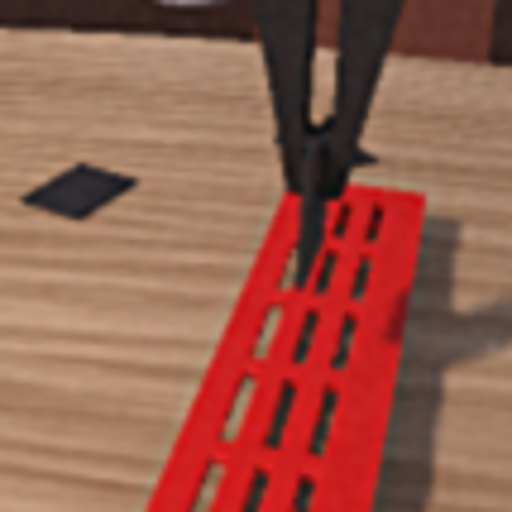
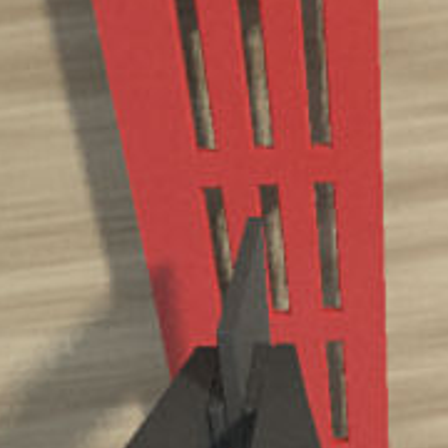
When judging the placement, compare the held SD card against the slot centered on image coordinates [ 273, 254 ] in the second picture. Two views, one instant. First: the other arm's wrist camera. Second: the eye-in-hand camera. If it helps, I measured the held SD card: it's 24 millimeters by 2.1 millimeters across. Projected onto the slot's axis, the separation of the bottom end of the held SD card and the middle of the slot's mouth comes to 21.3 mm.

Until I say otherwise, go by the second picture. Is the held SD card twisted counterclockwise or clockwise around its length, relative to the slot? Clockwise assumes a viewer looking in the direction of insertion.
Clockwise

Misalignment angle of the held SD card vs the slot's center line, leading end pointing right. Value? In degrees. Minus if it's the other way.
-0.2

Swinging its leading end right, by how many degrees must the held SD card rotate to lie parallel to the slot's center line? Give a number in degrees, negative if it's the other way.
0.2

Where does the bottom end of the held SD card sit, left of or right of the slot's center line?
Left

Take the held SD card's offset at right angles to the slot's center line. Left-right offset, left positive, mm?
1.0 mm

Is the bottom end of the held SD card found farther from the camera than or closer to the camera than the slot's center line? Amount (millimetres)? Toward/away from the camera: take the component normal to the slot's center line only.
3.9 mm closer

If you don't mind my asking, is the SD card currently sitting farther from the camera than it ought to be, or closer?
closer
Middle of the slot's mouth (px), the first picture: [307, 332]
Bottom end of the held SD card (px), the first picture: [310, 264]
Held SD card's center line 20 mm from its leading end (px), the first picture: [315, 185]
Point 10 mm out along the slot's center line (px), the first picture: [310, 297]
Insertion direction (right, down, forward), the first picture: [-0.02, 0.83, 0.56]
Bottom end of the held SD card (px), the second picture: [260, 291]
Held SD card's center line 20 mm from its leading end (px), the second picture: [246, 364]
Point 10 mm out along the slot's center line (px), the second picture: [269, 280]
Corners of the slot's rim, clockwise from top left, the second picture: [256, 186], [276, 185], [289, 315], [271, 316]
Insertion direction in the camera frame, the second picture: [-0.02, -0.53, 0.85]
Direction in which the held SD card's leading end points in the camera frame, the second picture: [-0.02, -0.53, 0.85]
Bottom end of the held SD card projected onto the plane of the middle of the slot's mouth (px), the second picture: [271, 233]
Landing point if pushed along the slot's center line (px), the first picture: [304, 342]
